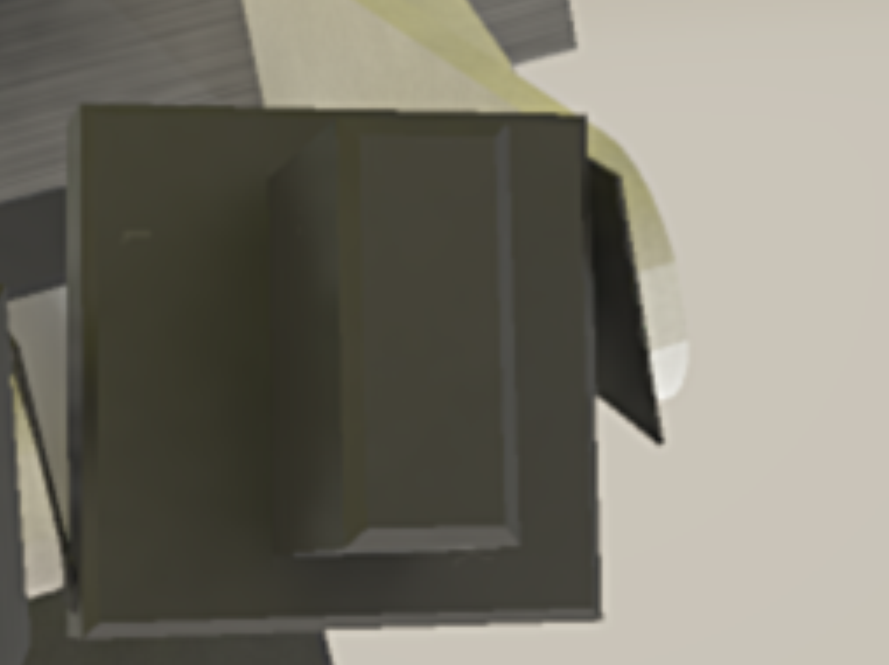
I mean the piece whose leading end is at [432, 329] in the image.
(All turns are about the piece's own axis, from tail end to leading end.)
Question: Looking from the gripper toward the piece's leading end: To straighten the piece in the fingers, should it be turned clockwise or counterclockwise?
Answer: clockwise
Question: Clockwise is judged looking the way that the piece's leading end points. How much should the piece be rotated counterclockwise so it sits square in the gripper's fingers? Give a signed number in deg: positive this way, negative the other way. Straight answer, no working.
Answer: -16
